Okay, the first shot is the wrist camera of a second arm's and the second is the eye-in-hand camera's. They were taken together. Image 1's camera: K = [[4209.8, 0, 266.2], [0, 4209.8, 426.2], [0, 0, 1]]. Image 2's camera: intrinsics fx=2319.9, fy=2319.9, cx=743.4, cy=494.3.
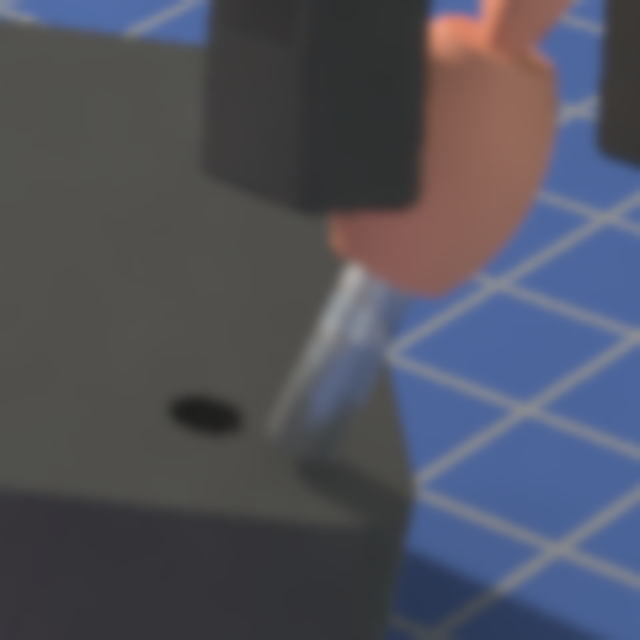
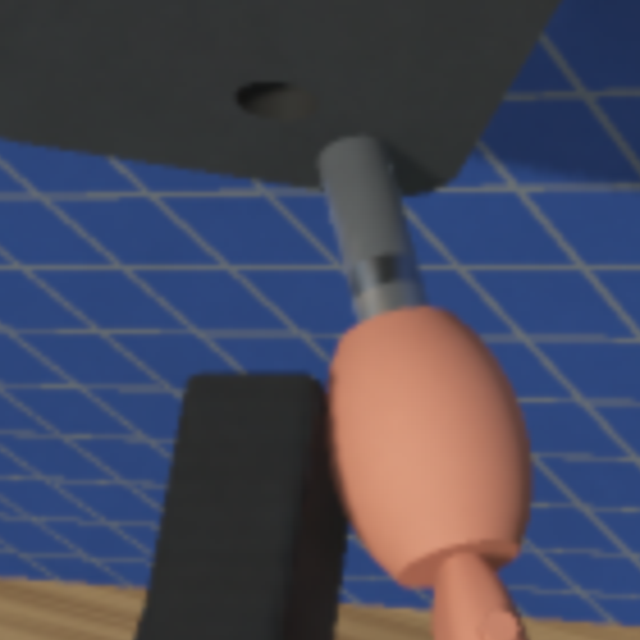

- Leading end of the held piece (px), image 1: (299, 445)
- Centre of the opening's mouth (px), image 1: (206, 415)
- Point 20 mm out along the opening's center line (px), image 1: (271, 93)
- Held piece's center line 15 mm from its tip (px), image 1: (417, 210)
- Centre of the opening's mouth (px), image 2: (276, 101)
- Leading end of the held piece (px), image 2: (352, 153)
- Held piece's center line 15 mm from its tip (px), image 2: (414, 392)
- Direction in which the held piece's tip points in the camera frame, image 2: [-0.28, -0.91, 0.30]
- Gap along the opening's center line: 0.0007 m
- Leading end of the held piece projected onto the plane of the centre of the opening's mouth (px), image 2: (352, 142)
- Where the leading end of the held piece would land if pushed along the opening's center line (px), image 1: (297, 456)
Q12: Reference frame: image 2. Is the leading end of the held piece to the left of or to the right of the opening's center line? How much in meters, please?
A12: 0.0043 m right
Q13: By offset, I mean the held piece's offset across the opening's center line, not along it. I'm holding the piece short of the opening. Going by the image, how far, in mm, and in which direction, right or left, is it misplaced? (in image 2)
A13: 4.3 mm, right
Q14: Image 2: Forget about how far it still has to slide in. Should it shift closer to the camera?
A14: Yes
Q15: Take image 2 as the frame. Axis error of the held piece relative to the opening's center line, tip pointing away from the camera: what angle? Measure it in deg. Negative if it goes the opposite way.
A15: 4
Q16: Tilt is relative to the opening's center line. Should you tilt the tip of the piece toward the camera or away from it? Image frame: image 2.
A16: toward
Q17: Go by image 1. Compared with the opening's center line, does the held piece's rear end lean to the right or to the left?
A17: Right
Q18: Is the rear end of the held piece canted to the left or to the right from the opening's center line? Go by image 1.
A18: Right
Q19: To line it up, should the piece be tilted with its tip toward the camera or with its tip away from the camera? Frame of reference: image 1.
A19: Tilt it 9° with its tip away from the camera.
